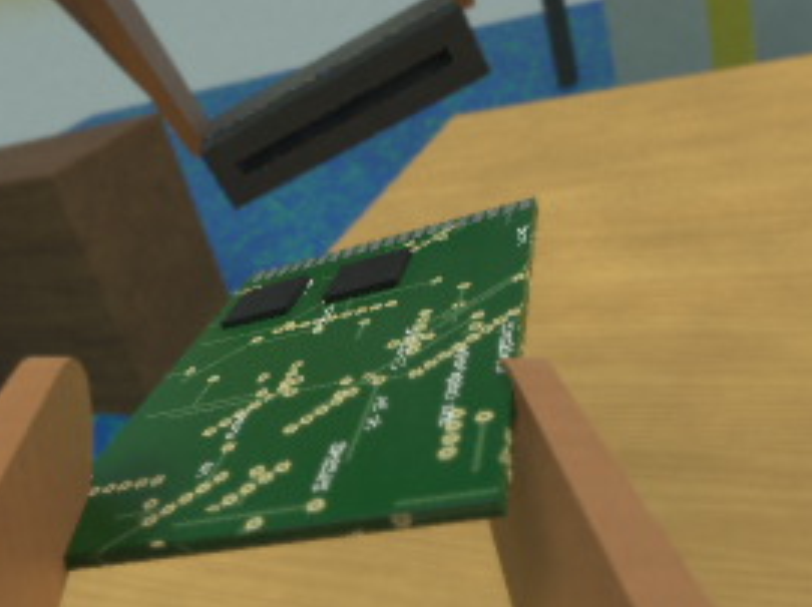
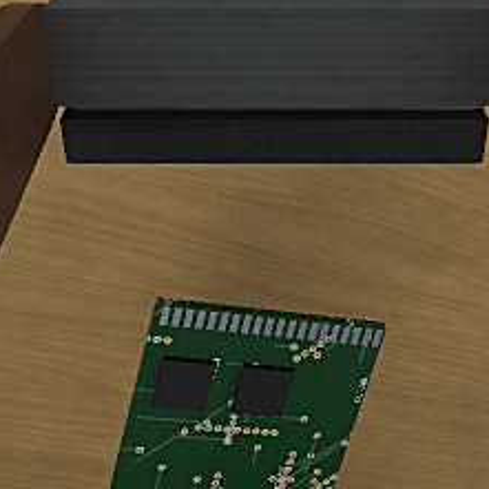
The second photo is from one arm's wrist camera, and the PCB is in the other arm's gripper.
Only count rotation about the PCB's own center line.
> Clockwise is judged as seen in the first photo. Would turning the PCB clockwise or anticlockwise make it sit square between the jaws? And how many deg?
clockwise, 22 deg
